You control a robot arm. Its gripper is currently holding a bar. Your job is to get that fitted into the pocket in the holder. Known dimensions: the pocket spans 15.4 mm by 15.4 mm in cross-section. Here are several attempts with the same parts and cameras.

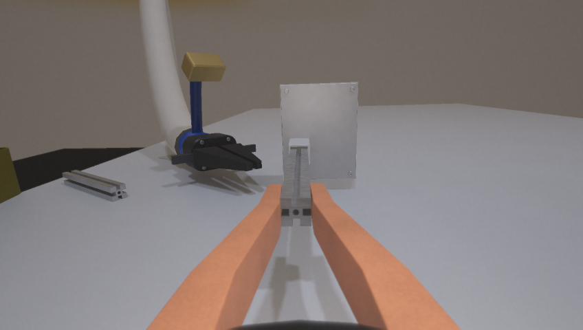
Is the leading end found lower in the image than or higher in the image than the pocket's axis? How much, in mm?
0.0 mm

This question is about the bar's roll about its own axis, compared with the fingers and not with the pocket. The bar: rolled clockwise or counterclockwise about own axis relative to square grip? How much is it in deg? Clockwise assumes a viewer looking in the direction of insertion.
0°
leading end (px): [299, 157]
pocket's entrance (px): [299, 154]

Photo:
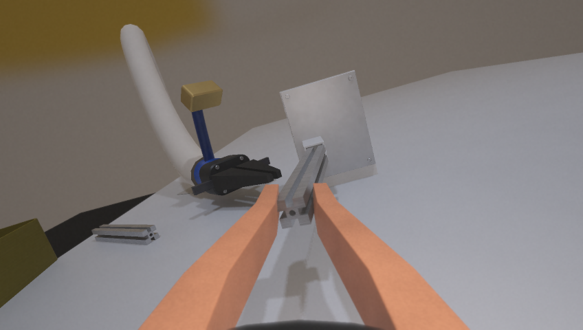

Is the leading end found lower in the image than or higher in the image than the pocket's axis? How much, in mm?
higher, 1.4 mm

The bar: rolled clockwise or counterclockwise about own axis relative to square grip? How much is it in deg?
counterclockwise, 14°
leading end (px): [317, 154]
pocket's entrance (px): [316, 153]

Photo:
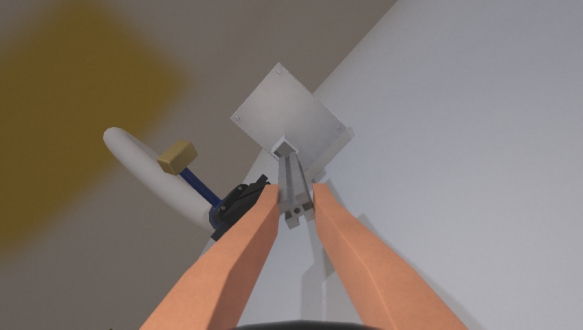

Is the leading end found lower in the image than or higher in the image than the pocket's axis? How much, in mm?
lower, 5.0 mm

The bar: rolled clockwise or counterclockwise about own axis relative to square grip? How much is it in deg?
counterclockwise, 23°
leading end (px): [290, 162]
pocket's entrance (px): [284, 152]

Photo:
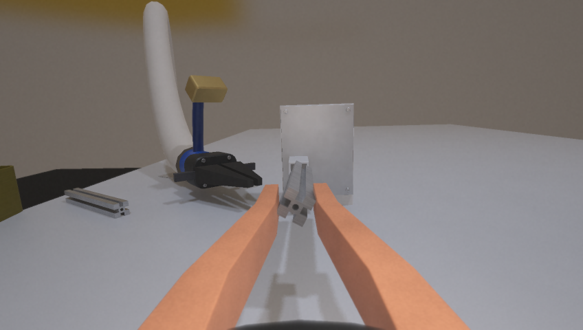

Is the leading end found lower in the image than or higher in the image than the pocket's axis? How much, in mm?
higher, 4.0 mm

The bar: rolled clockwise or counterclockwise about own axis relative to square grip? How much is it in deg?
clockwise, 28°
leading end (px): [300, 171]
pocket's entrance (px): [298, 171]

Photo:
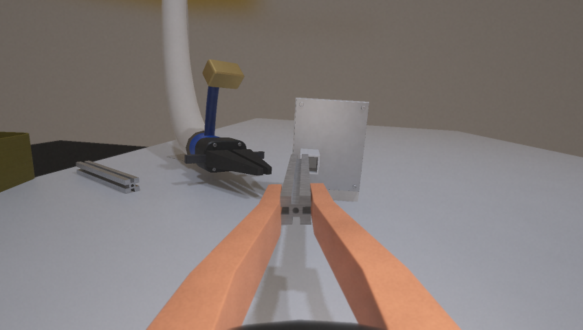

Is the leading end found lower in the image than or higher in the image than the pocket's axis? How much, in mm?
higher, 6.9 mm

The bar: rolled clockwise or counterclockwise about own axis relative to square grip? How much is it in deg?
0°
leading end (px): [299, 162]
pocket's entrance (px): [309, 164]

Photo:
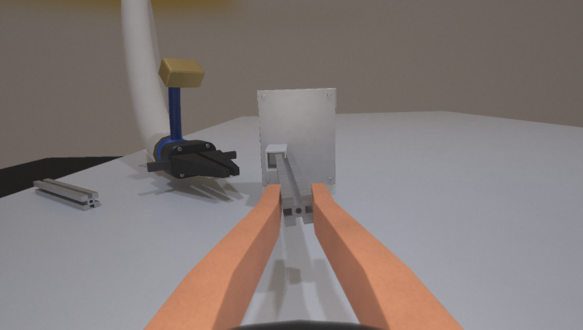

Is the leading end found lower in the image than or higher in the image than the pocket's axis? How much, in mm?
higher, 0.3 mm

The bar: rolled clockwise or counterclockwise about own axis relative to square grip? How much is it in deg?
counterclockwise, 5°
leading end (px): [284, 161]
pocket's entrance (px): [276, 161]

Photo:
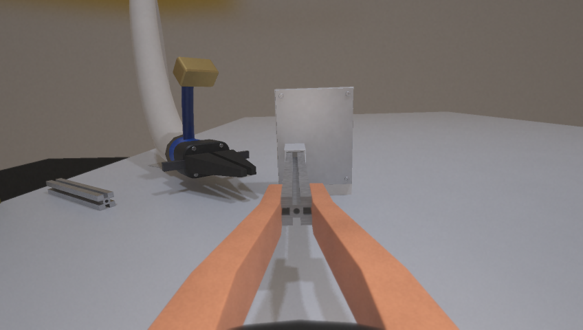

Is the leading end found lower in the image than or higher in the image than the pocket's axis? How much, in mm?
0.0 mm

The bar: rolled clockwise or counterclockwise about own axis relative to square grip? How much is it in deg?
0°
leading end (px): [295, 160]
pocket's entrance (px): [295, 160]
